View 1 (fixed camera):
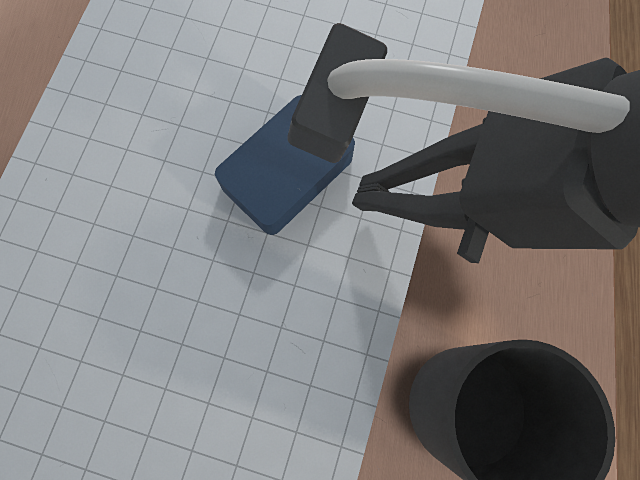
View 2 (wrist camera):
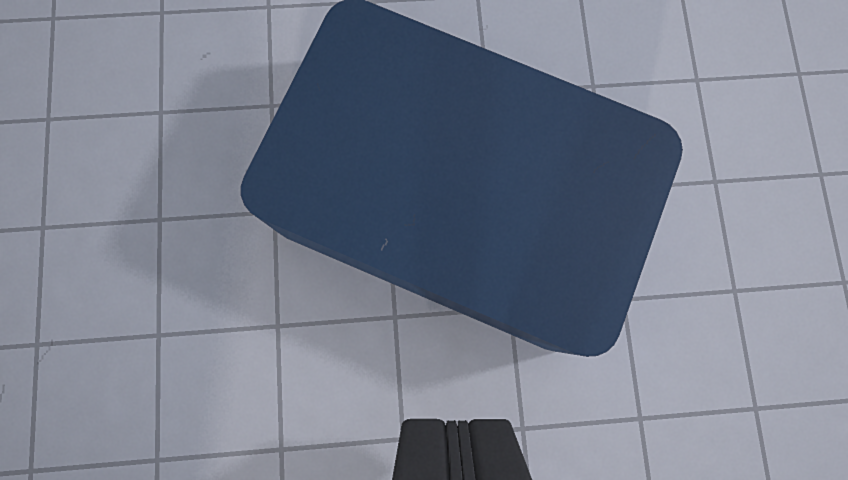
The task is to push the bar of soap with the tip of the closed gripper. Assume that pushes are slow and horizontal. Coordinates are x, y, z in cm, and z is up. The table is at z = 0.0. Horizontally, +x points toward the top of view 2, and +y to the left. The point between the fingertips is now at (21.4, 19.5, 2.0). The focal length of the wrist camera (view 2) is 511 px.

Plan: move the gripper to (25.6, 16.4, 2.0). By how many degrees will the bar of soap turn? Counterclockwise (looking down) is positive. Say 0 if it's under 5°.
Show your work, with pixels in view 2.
The push goes from (455, 438) to (586, 248).
In view 2, it goes mostly up.
The center of mass is at (460, 183). Projected to the push's height, it's at (463, 175).
The push's line passes right of the center of mass.
Pushing up, right of the center of mass, turns it counterclockwise.
Answer: 28
